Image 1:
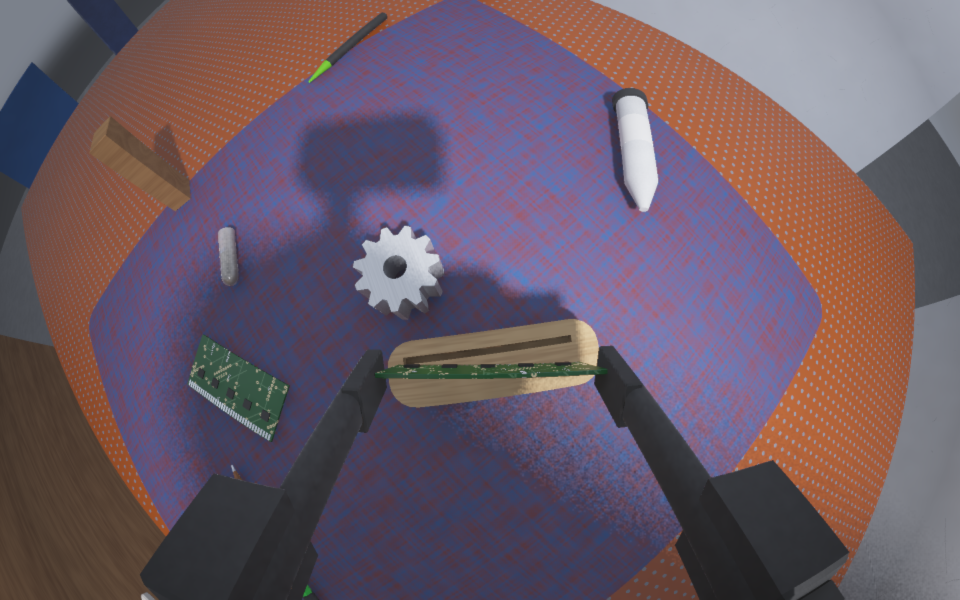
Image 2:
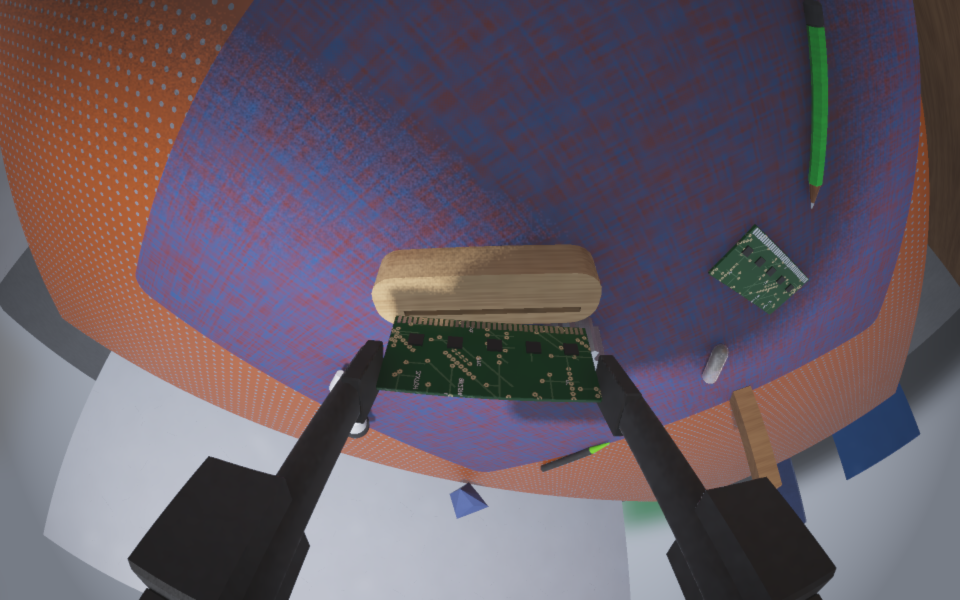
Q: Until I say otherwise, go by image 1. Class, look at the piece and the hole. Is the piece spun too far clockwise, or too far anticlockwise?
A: clockwise
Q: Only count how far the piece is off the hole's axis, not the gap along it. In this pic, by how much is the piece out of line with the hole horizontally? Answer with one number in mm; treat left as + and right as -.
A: -0.9 mm
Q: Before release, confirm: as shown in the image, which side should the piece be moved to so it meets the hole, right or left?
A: Left
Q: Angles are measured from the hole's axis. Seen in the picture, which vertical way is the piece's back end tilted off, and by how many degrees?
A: Down, 7.5°
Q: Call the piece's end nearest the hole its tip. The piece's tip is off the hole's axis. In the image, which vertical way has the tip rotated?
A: Up
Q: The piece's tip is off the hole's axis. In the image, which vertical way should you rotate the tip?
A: Down
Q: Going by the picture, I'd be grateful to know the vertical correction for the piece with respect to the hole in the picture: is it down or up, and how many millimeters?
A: Up, 7.3 mm
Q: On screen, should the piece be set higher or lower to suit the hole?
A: higher
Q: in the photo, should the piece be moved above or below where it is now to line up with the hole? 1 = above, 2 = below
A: 1
